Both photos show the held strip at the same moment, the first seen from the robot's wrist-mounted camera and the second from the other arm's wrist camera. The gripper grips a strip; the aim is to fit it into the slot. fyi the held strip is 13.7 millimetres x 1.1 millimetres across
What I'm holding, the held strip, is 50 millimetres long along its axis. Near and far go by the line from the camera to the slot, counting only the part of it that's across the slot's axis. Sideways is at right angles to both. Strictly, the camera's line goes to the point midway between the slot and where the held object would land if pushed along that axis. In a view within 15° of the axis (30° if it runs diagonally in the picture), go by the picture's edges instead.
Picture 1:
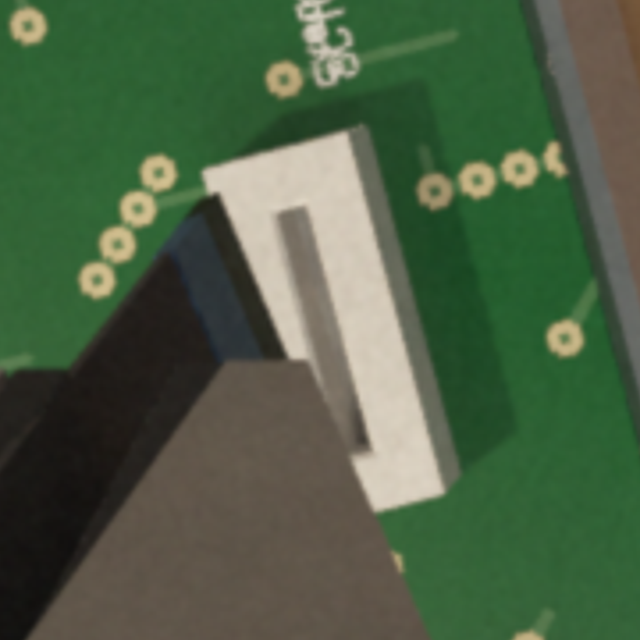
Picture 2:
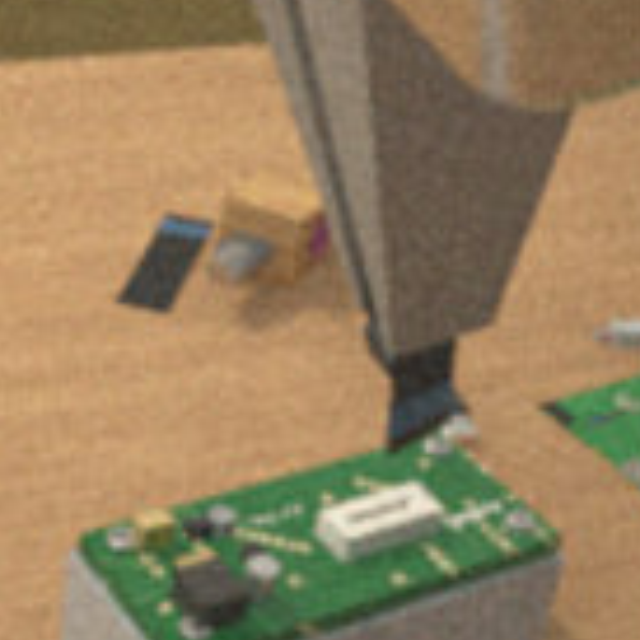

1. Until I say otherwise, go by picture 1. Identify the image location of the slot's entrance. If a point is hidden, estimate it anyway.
(323, 332)

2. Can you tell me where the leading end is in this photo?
(261, 317)

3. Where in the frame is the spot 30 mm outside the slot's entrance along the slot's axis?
(161, 438)

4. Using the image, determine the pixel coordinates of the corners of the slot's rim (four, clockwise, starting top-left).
(274, 212), (305, 204), (371, 451), (341, 459)

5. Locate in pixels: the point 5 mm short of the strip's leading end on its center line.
(241, 349)

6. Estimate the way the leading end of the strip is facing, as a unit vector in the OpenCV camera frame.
[-0.05, -0.19, 0.98]

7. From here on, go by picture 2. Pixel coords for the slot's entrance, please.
(382, 509)

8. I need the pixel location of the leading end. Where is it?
(417, 438)

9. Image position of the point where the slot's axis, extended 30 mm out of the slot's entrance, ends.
(414, 367)

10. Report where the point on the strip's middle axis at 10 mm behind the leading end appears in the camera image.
(421, 393)

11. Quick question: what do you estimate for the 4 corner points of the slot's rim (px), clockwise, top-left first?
(346, 517), (411, 497), (417, 502), (351, 522)

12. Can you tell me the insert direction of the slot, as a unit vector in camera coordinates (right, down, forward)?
[-0.08, 0.78, 0.62]

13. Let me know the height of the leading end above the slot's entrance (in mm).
16

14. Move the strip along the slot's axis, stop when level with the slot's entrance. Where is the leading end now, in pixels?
(400, 510)

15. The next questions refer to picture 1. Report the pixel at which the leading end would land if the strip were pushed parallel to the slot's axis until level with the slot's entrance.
(335, 274)

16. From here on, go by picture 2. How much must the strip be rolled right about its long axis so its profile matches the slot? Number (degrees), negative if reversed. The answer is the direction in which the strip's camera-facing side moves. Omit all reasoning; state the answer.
-5

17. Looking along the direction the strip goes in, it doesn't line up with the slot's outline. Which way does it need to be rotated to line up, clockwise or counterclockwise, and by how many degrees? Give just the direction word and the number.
clockwise 5

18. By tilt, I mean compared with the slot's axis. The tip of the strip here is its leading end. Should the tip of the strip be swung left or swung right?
It should be swung left.

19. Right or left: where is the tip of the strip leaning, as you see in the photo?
right

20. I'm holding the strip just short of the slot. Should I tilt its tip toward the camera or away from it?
Toward the camera.

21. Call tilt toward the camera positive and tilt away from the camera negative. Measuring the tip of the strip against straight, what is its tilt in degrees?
-8°

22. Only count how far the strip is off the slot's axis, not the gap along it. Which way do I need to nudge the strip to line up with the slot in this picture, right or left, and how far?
Left, 3 mm

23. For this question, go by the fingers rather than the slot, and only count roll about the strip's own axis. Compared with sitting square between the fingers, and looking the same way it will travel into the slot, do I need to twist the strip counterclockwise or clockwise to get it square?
clockwise

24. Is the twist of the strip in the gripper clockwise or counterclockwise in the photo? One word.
counterclockwise
